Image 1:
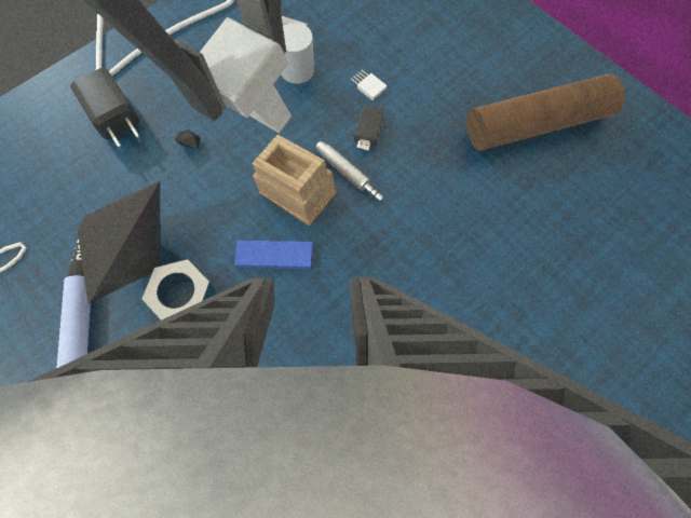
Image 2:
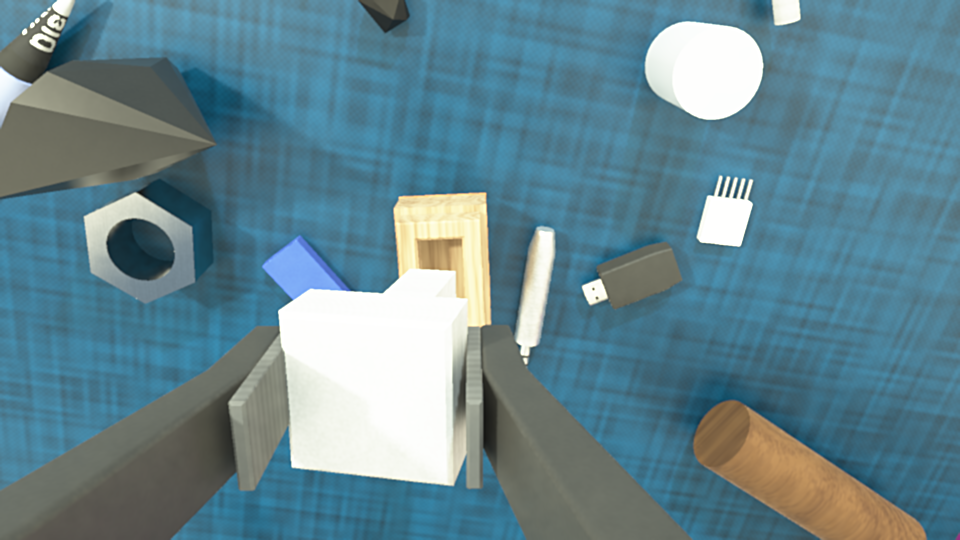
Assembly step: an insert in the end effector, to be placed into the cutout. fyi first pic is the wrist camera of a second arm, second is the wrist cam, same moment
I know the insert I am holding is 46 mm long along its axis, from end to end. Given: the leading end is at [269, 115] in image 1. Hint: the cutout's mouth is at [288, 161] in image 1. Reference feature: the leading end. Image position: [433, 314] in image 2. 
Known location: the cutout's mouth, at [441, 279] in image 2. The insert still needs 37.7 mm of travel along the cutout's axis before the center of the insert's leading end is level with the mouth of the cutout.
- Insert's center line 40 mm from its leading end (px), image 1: [235, 65]
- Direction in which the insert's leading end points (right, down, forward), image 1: [0.22, 0.26, 0.94]
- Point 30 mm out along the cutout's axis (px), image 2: [436, 315]
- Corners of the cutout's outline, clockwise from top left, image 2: [416, 241], [462, 239], [466, 316], [422, 318]
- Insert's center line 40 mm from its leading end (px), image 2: [376, 387]
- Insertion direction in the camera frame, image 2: [-0.01, -0.28, 0.96]
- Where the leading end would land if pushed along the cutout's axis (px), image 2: [440, 269]
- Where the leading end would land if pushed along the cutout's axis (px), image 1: [283, 159]

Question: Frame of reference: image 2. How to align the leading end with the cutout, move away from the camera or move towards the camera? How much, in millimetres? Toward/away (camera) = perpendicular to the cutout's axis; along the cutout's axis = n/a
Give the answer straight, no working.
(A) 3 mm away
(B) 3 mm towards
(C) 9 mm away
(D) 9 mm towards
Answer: A

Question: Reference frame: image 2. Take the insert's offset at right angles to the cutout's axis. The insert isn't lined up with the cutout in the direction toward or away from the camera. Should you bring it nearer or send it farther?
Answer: Farther

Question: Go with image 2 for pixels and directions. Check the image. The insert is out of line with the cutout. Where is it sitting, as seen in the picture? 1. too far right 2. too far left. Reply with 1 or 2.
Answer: 2

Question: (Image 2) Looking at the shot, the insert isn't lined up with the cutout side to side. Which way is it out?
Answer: Left

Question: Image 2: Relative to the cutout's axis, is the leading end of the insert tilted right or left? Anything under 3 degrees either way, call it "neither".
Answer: Right

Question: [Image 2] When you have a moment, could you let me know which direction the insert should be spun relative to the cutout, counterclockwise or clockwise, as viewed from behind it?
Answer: Counterclockwise

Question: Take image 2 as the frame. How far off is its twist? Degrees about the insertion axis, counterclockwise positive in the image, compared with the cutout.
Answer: -3

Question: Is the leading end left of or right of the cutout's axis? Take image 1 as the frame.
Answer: Left

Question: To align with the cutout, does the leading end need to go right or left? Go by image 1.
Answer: Right
